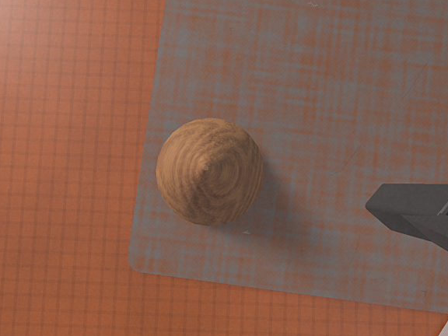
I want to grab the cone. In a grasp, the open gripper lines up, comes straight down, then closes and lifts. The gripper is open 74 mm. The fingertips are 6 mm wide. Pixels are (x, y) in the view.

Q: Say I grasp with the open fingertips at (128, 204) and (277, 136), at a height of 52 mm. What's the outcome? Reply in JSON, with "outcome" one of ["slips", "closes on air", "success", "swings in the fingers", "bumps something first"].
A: {"outcome": "closes on air"}
